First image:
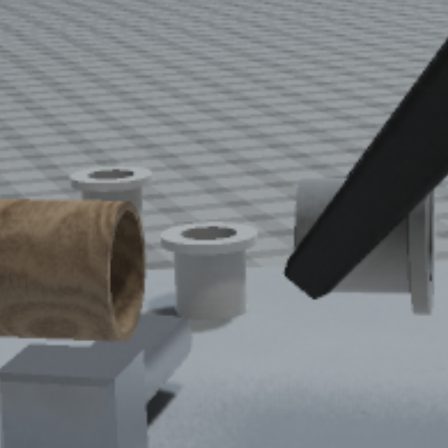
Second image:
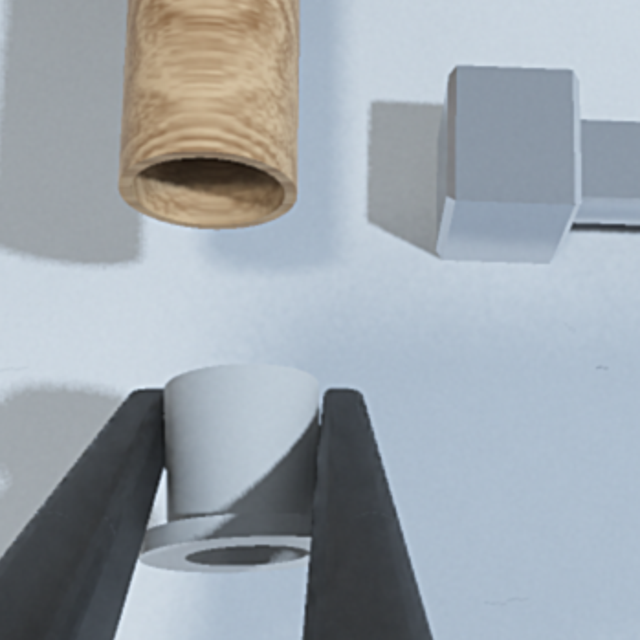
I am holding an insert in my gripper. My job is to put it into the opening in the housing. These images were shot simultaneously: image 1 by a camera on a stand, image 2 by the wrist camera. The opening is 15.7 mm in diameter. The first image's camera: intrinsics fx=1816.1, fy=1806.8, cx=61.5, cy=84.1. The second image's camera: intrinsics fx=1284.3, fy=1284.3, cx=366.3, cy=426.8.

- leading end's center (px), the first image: [301, 234]
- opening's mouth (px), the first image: [127, 271]
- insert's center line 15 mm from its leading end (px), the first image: [422, 236]
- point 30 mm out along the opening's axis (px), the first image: [360, 277]
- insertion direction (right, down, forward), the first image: [-0.95, 0.00, 0.31]
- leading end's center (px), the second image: [241, 387]
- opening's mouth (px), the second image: [208, 192]
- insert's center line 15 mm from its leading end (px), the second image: [247, 544]
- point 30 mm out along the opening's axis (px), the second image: [199, 479]
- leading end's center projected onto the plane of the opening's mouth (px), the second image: [246, 174]
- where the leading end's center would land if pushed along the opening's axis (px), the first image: [134, 231]

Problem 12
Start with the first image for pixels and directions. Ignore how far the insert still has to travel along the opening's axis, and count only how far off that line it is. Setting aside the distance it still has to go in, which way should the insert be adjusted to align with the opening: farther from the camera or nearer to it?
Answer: Nearer

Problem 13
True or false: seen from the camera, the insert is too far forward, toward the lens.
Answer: False

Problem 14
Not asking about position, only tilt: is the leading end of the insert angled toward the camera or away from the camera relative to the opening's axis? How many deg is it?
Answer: toward, 3°

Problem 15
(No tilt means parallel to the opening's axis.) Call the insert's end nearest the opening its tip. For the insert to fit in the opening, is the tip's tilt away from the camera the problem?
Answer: No
